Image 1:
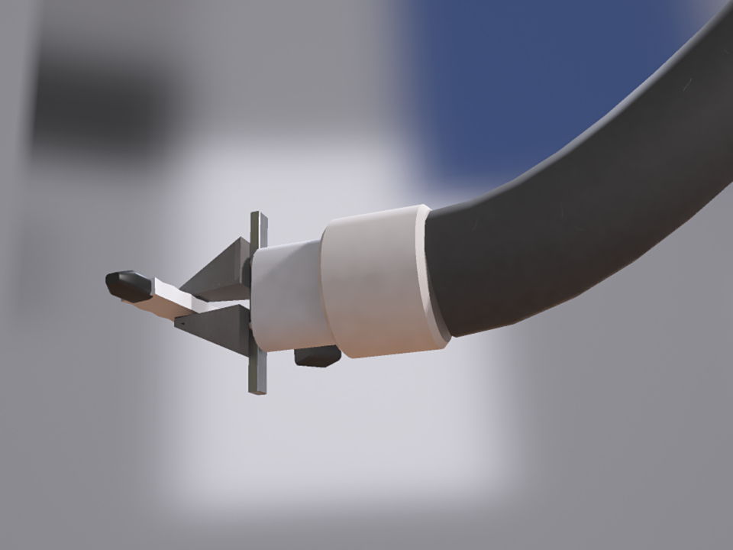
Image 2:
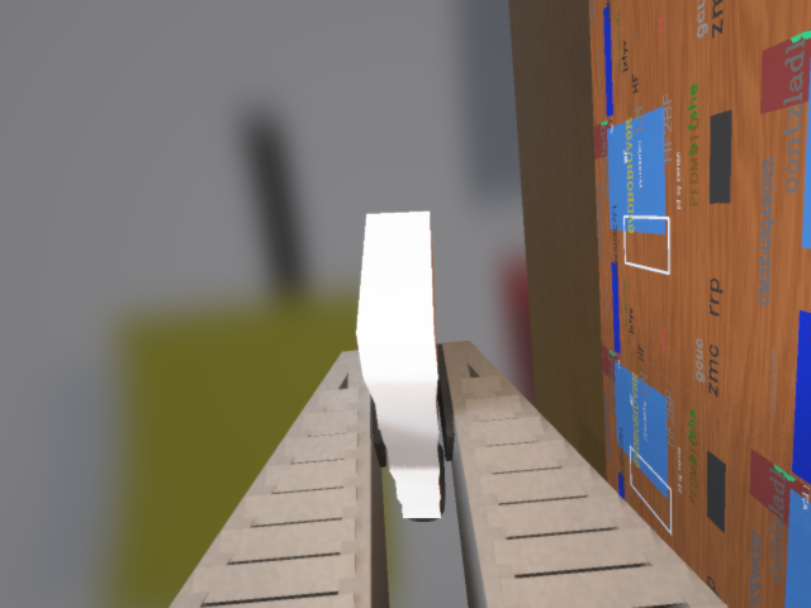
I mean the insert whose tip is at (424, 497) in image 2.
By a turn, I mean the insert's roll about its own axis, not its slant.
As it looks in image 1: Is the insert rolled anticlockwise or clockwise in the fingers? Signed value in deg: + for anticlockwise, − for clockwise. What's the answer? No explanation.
5
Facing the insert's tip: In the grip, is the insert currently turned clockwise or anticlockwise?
anticlockwise
